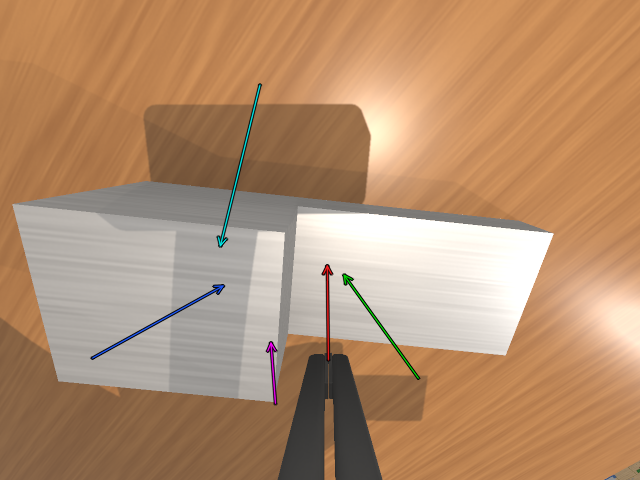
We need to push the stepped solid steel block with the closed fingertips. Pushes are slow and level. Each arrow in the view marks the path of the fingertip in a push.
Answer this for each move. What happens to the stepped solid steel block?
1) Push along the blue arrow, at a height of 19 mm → It slides, and turns clockwise by about 15° (seen from above).
